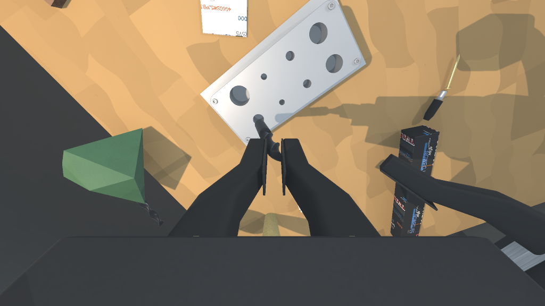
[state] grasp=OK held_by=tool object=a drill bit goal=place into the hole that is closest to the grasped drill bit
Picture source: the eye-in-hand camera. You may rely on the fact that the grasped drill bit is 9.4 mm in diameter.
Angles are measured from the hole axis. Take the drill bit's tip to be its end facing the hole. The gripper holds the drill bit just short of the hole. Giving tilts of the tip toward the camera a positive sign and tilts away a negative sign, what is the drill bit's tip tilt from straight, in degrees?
-8°
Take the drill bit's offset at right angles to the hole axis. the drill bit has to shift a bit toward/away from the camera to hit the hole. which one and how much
away, 3.2 mm
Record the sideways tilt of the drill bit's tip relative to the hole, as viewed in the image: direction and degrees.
Left, 7°
